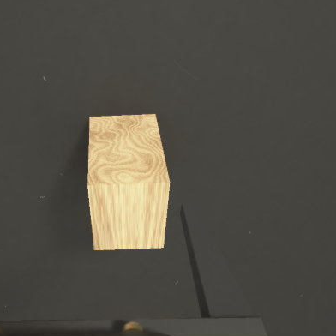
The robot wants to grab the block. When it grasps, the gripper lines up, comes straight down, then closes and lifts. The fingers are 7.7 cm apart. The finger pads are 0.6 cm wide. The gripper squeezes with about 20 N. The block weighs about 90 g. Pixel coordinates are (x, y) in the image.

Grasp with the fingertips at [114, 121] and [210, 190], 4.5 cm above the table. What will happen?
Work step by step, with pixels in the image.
Way in: clear.
The fingers overlap it by 1.9 cm from their tips.
They only catch its edge, so the first finger pushes it aside.
Answer: A finger catches its edge, and pushes it aside.
